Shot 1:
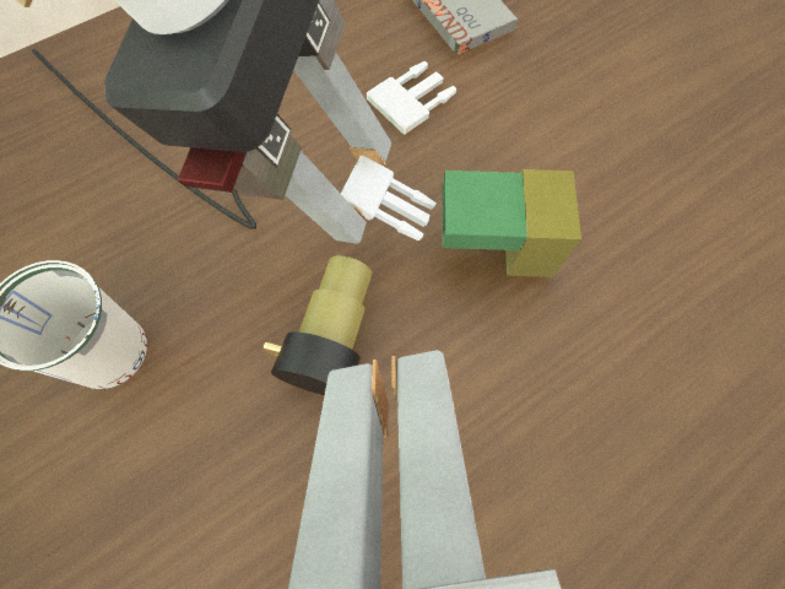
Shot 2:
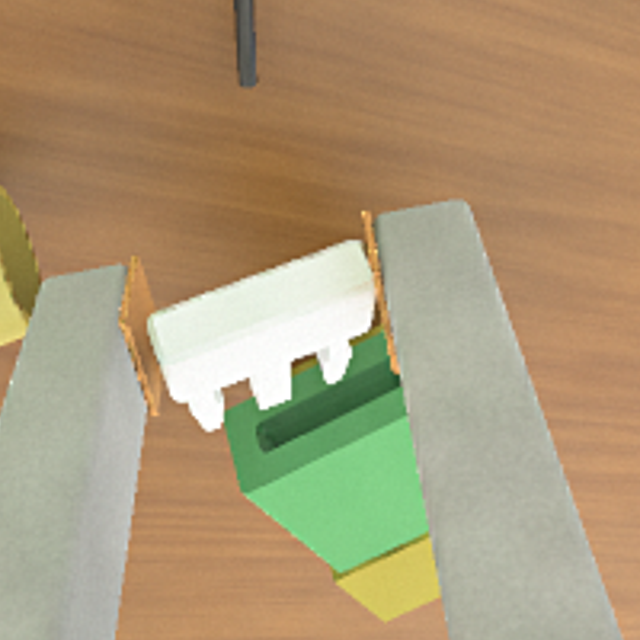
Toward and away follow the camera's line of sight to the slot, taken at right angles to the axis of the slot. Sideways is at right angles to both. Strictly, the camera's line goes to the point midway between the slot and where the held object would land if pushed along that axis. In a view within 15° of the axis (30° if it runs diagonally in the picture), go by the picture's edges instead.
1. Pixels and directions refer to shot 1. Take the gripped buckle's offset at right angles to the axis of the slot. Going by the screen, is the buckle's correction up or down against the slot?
The correction is up on the screen.

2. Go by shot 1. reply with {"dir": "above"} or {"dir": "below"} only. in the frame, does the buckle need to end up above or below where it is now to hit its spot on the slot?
{"dir": "above"}

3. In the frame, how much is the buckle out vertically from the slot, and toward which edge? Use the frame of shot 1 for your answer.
7 mm, toward the bottom edge

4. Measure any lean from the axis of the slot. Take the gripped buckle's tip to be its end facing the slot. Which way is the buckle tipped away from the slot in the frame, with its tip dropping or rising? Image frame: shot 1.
dropping

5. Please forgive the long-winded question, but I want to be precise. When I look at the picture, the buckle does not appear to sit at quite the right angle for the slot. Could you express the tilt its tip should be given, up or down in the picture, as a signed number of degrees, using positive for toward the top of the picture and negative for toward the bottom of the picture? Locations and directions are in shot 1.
+27°

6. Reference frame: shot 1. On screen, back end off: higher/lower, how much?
Higher, 27°

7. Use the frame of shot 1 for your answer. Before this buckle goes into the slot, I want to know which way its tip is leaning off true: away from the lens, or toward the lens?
Away from the lens

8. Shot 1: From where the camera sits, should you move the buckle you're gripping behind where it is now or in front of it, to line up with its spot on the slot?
Behind

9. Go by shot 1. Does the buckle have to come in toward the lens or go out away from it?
out

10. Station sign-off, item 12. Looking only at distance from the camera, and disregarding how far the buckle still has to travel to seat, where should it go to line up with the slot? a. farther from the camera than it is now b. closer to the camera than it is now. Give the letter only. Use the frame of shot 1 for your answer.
a
